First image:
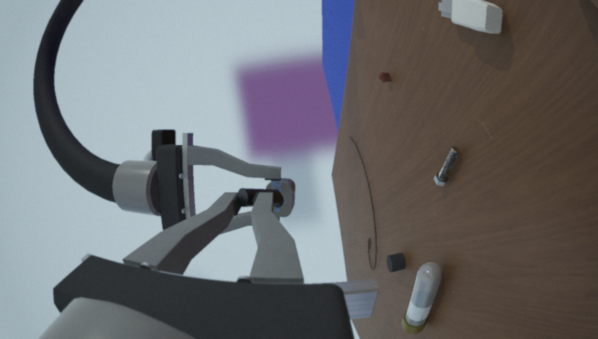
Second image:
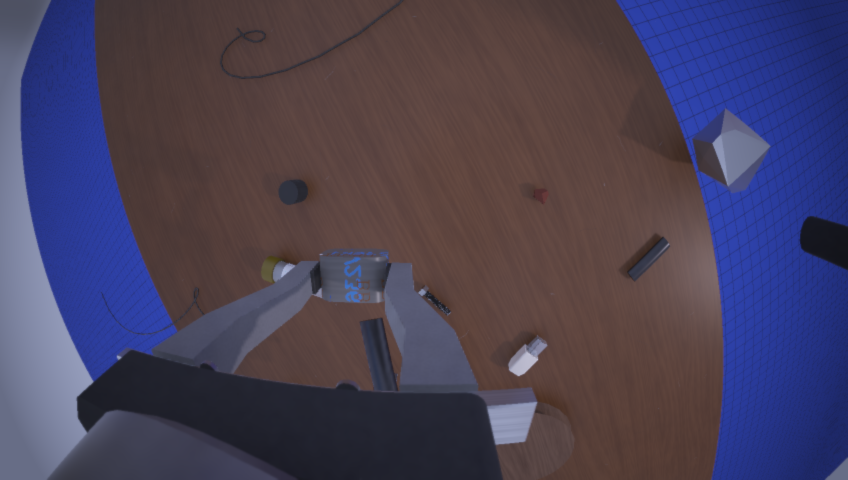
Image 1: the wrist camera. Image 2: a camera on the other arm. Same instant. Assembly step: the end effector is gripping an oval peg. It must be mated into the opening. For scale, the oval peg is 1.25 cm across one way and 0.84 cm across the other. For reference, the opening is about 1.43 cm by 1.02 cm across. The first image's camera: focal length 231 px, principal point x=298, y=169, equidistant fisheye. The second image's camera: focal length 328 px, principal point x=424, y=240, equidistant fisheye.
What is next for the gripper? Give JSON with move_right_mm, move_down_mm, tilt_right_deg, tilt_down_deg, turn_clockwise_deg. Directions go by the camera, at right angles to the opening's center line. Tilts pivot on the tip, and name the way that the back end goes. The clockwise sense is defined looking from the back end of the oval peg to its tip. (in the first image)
{"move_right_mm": -2.0, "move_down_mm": 6.8, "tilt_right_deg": 17, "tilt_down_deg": 13, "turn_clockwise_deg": 16}
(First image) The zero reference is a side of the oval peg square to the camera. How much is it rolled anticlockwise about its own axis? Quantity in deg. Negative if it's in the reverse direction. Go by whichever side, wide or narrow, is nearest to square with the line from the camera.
8
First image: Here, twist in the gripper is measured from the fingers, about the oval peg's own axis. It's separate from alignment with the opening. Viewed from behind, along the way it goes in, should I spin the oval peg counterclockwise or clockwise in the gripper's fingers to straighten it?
clockwise
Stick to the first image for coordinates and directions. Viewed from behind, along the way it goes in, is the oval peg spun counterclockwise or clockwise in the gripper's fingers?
counterclockwise
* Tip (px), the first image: x=277, y=196
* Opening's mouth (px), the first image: x=278, y=200
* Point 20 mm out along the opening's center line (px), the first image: x=272, y=207
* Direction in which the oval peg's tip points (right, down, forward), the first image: [0.39, 0.09, 0.92]
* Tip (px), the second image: x=370, y=319
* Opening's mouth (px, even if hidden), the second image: x=355, y=295
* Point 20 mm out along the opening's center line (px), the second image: x=357, y=332
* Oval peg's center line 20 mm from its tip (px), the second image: x=379, y=358
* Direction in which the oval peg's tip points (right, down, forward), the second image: [-0.20, -0.97, 0.17]
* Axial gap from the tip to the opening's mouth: 13.2 mm
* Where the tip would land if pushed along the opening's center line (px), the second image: x=369, y=294
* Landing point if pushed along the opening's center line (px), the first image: x=280, y=192
